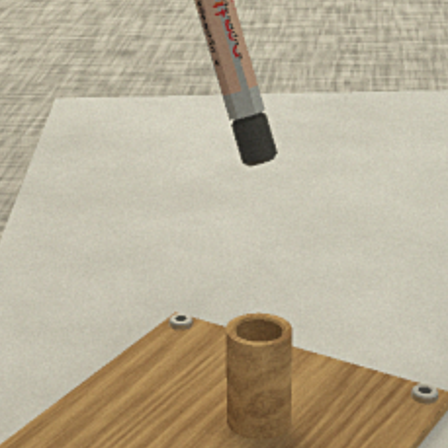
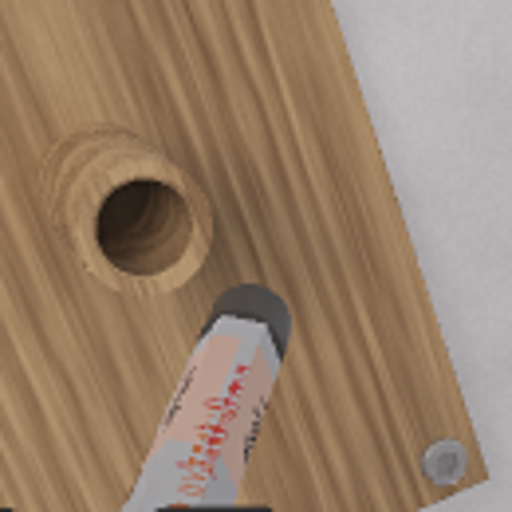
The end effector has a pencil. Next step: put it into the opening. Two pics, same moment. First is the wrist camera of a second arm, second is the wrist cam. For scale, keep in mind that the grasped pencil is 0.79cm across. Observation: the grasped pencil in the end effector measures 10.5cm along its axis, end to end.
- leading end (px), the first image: (261, 162)
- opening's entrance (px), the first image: (259, 328)
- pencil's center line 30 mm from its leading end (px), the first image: (221, 26)
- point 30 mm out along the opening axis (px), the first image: (259, 209)
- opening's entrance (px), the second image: (145, 229)
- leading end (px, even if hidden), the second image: (251, 321)
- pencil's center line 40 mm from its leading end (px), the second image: (193, 469)
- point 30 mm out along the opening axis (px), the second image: (212, 291)
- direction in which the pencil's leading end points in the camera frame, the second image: [0.03, -0.43, 0.90]
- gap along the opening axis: 41.3 mm
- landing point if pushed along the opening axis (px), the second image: (154, 230)
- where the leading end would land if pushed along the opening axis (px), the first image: (261, 330)

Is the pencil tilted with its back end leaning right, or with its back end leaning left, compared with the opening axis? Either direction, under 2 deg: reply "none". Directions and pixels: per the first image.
left

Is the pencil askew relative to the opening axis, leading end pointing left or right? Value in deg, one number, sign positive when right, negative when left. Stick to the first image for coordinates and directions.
+16

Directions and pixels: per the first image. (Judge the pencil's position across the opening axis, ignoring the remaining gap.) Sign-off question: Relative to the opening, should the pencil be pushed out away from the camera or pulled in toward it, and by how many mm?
Out away from the camera, 0.9 mm

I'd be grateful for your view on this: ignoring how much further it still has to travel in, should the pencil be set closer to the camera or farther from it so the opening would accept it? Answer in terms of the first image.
farther

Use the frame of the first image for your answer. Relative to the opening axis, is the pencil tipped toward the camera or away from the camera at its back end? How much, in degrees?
away, 15 deg

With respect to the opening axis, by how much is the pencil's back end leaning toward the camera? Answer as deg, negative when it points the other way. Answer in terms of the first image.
-15
